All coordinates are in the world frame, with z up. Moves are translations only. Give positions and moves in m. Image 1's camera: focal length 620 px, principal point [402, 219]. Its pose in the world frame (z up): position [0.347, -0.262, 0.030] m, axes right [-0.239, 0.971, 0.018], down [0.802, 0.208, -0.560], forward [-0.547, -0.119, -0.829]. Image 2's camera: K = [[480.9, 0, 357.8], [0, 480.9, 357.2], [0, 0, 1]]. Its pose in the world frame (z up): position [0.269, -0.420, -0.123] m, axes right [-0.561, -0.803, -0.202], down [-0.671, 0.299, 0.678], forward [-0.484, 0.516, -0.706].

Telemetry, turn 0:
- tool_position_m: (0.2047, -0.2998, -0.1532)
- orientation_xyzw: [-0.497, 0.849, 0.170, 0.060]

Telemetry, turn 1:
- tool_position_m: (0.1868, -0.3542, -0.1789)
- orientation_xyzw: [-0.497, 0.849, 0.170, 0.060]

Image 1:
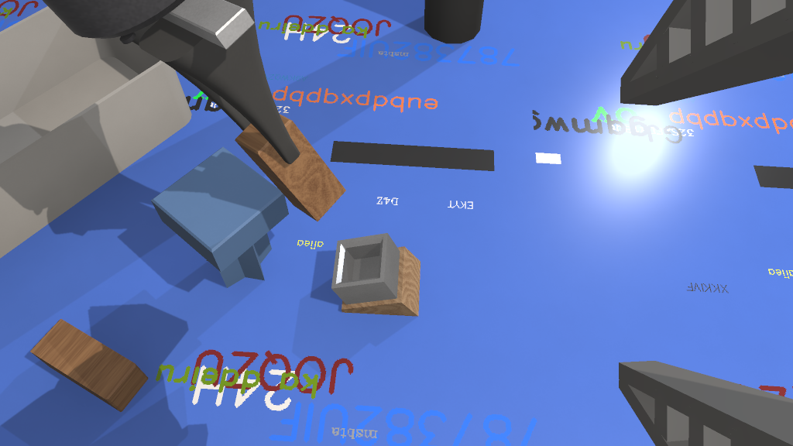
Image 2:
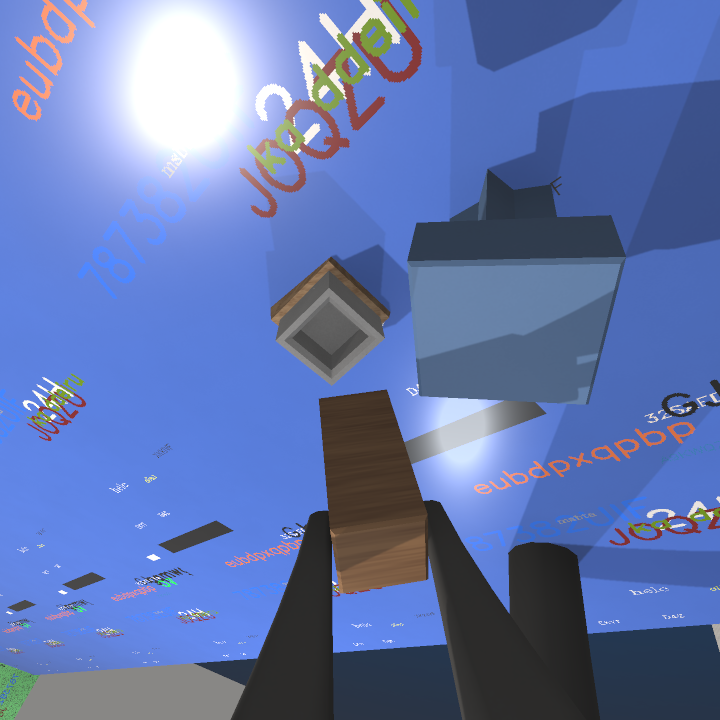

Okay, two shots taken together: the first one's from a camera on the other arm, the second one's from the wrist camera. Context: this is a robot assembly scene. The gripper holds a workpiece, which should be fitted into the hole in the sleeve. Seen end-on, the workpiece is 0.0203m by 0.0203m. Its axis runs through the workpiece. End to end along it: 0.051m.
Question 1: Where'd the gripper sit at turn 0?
(0.2047, -0.2998, -0.1532)
